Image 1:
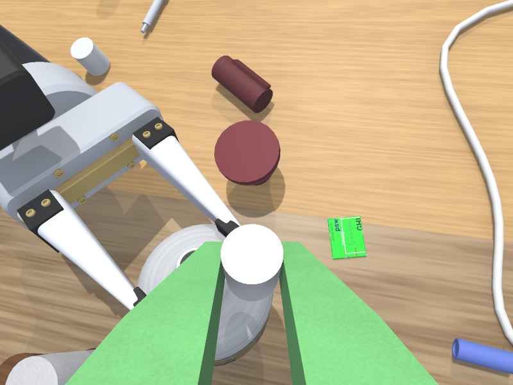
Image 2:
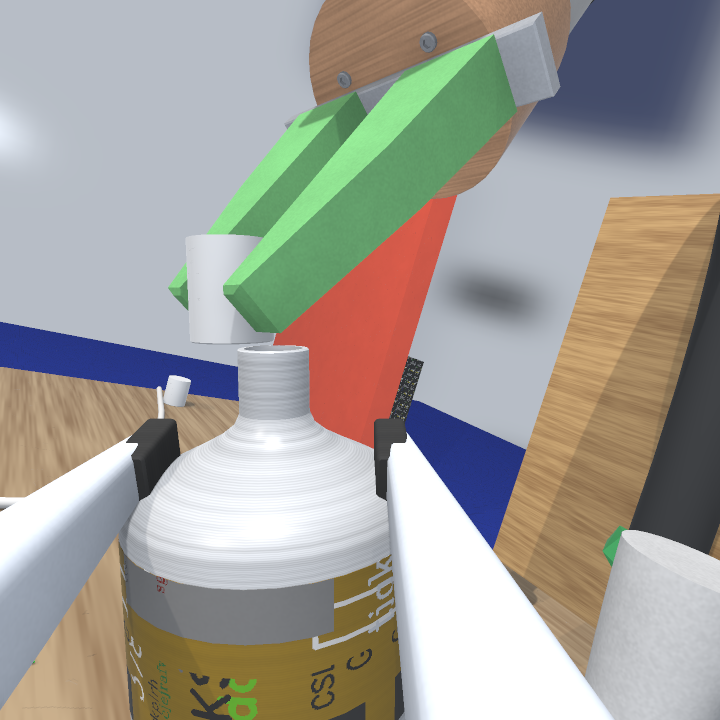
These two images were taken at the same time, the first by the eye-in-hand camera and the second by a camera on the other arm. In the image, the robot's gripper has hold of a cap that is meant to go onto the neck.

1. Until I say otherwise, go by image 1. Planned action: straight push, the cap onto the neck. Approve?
Not yet. Shift the cap 2.00 cm left and 0.91 cm away from the camera. Then push it straight on.
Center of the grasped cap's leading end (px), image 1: (252, 274)
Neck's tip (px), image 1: (195, 265)
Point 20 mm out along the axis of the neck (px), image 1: (187, 247)
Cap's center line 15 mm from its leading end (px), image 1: (252, 262)
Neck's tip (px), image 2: (273, 348)
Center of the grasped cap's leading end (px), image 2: (232, 341)
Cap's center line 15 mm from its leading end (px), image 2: (230, 279)
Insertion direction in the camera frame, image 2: [0.00, 0.99, 0.13]
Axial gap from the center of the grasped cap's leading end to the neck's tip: 0.01 cm
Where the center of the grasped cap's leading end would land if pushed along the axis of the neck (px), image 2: (232, 341)
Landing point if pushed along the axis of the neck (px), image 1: (252, 274)
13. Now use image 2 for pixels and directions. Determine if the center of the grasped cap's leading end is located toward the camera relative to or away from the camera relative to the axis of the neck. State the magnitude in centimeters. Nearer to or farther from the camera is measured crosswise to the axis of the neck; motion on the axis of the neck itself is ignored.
2.00 cm away
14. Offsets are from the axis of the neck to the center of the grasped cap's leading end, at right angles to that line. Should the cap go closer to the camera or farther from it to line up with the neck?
Closer
